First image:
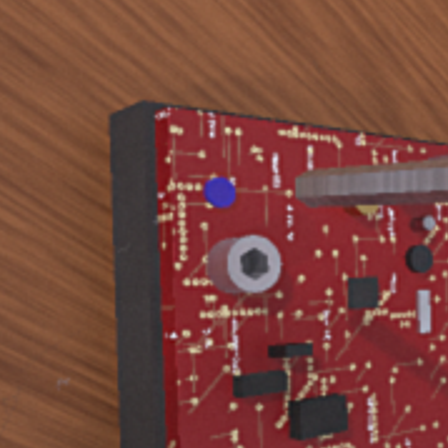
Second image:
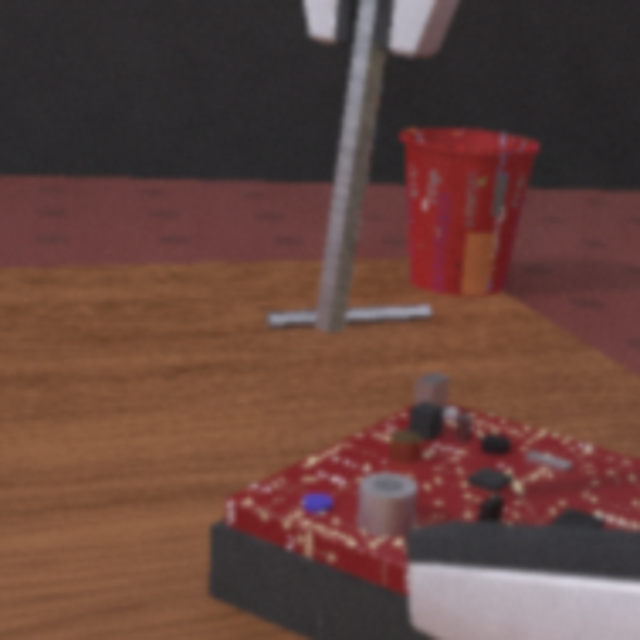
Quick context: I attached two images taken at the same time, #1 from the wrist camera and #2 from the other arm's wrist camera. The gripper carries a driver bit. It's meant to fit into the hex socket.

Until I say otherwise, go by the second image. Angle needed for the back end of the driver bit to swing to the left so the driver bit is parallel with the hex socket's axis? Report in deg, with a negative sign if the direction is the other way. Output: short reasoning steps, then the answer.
Tip at (329,329)
50 mm back along its center line: (372,38)
If it were straight, that would be at (345,34)
The difference has a component of 26.8 px to the right
At about 6.23 px/mm, that's 26.8 / 6.23 = 4.3 mm
Its back end leans asin(4.3 / 50) = 5° that way, so its tip points to the left
Answer: 5
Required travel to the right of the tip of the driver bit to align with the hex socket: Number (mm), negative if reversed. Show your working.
Tip at (329,329), hex socket at (388,485)
Gap along the axis ≈ 29.5 mm
Pushed straight in, it lands at (320,481)
Its miss has a component of 67.7 px to the left
Scale that way ≈ 5.44 px/mm
Offset = 67.7 / 5.44 = 12.4 mm
Answer: 12.4
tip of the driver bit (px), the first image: (307,188)
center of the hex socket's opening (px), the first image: (254,263)
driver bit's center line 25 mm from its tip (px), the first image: (417,182)
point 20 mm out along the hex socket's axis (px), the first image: (316,257)
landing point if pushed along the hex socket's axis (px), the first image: (215,207)
